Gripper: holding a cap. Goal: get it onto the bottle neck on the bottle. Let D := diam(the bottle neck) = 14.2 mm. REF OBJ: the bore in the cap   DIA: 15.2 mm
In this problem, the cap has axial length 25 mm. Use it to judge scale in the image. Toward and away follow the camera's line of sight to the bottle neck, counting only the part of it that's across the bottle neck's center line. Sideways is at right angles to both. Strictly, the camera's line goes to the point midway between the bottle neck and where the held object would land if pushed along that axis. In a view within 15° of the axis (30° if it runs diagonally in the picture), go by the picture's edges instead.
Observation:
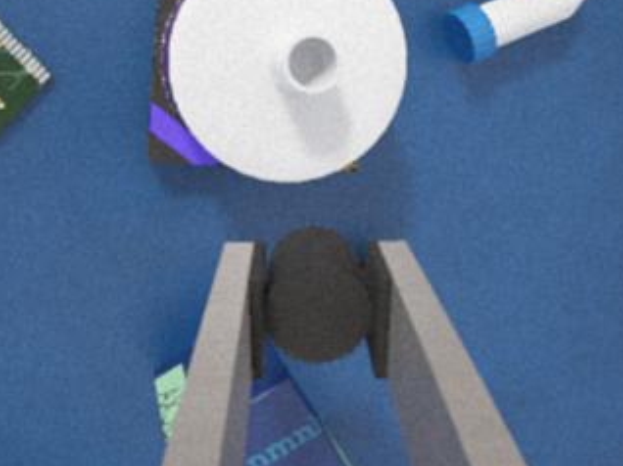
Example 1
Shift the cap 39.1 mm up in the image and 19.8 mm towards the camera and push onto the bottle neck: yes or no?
No. Swing the cap's back end 8 deg up in the image and 13 deg away from the camera, pivoting on its leading end. Then make that move, and slide it straight on.
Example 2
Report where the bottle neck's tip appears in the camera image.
x=313, y=62
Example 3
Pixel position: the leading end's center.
x=313, y=269
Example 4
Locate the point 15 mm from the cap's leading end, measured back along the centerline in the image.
x=315, y=295
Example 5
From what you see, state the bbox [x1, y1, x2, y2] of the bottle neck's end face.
[282, 30, 343, 94]
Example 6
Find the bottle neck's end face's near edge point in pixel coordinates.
x=286, y=46
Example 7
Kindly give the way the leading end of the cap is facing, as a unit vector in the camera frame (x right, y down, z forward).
[0.00, -0.31, 0.95]
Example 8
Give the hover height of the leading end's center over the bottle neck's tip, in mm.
11.7
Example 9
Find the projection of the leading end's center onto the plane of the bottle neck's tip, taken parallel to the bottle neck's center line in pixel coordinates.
x=298, y=253
